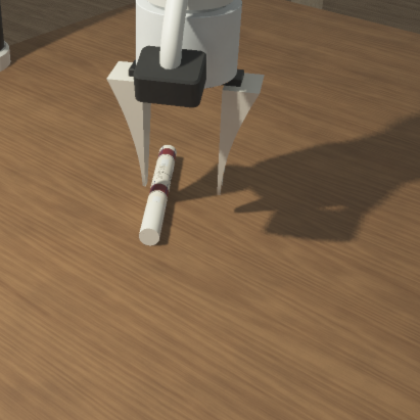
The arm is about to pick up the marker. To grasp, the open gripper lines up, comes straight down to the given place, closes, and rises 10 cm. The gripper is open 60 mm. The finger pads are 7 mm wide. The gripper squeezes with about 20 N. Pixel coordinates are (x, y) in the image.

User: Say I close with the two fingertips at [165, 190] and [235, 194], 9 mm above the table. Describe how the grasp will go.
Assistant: A finger hits the marker on the way in.
